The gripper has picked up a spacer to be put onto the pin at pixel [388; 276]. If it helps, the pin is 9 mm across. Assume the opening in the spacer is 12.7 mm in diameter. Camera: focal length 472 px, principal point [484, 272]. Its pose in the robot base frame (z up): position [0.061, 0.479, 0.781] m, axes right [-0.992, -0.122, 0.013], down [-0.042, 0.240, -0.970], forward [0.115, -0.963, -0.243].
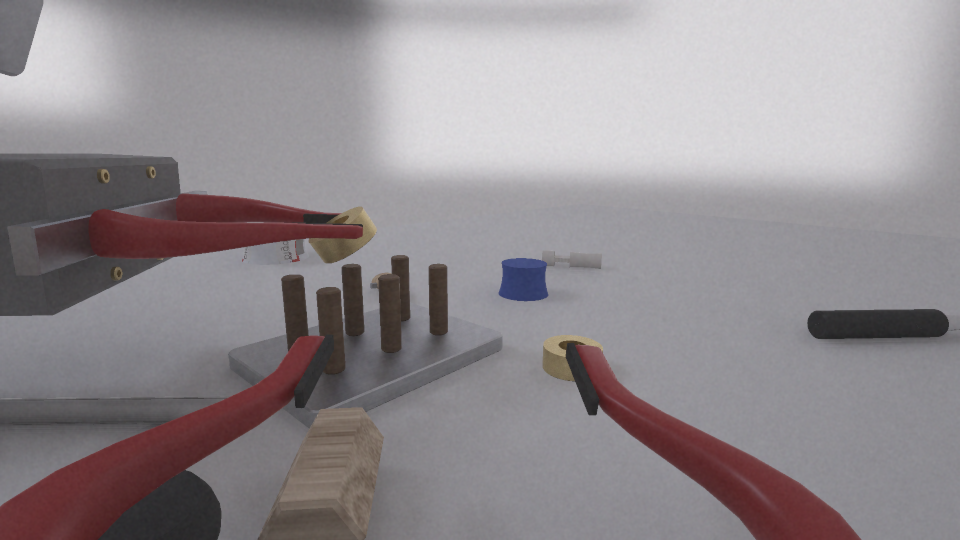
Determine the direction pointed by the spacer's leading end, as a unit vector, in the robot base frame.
[-0.43, -0.30, -0.86]
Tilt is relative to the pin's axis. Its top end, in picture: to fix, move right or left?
right
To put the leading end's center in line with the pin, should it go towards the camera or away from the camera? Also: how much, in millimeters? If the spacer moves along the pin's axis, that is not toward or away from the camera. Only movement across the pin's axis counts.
towards, 6 mm
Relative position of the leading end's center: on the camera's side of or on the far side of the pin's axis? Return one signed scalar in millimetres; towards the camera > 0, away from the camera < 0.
-6
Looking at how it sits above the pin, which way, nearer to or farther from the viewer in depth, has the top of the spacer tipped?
Toward the viewer
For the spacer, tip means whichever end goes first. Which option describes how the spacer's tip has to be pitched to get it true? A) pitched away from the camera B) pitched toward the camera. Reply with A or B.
B
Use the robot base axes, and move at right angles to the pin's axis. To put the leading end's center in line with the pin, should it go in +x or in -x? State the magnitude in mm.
-x, 16 mm
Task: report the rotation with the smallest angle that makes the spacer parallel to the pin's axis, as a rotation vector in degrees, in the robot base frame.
[18, -26, 0]
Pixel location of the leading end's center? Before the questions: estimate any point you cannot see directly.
[350, 245]
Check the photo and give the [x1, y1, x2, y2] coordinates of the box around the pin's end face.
[379, 274, 397, 278]
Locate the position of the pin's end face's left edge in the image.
[379, 276]
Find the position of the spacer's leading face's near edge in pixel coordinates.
[352, 254]
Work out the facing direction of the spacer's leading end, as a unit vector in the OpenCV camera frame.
[0.45, 0.78, 0.44]
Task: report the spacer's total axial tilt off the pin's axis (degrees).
31.2 degrees
